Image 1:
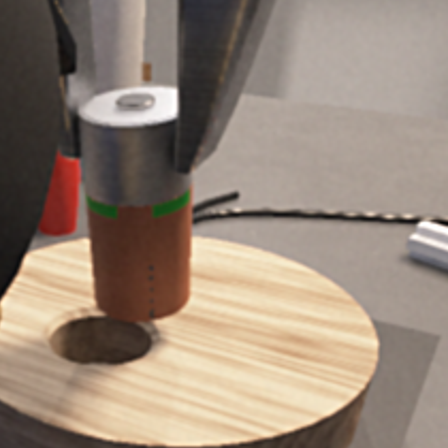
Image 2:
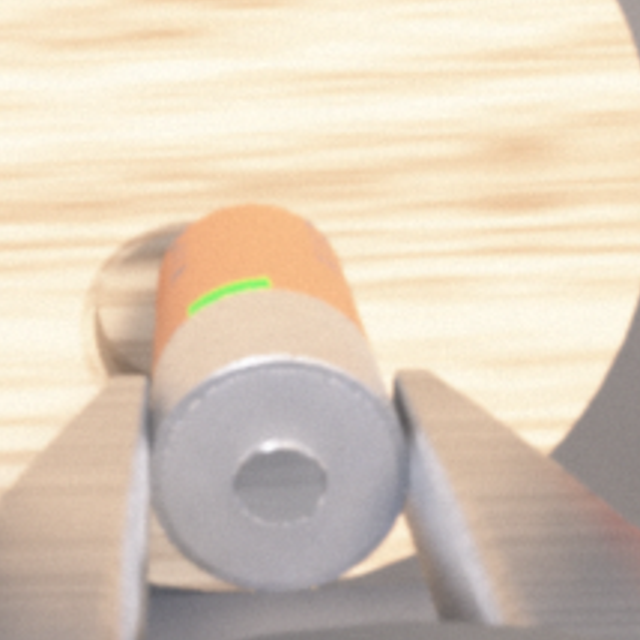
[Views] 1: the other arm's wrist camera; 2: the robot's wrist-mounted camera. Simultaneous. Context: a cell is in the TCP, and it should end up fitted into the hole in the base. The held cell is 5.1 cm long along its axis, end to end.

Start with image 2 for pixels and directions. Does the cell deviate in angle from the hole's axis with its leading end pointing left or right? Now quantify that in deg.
Right, 3°
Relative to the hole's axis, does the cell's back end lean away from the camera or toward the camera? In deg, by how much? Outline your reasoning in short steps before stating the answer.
If it were straight, the cell would be seen about 16° from end-on
It's seen about 22° from end-on
Its back end leans 22 - 16 = 6° away from the camera, so its leading end points toward the camera
So: Away, 6°
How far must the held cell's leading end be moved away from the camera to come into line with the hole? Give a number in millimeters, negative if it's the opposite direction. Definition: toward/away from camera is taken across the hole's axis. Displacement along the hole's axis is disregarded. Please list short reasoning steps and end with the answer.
Image 2: leading end at (250, 293), hole at (191, 330)
Image 1: leading end at (142, 296), hole at (100, 334)
Let g be the gap along the axis, d the offset away from image 2's camera, and s the offset to the right in image 2
s ≈ 9.4 mm
In image 2 it looks -3.9 mm out along the axis: 0.29 g + 0.95 d - 0.09 s = -3.9
In image 1 it looks 10.4 mm out along the axis: 0.86 g - 0.48 d - 0.16 s = 10.4
Solving: g = 10.3 mm, d = -6.4 mm
So: 6.4
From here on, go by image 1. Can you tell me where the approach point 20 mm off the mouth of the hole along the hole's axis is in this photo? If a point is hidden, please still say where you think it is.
(102, 267)
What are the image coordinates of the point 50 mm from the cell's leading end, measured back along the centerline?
(135, 104)
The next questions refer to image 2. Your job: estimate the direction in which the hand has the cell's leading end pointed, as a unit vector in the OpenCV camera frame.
[0.00, -0.27, 0.96]
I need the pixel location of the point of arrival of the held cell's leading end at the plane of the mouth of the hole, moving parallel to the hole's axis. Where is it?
(244, 274)
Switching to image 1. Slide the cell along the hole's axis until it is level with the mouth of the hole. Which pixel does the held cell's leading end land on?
(140, 329)
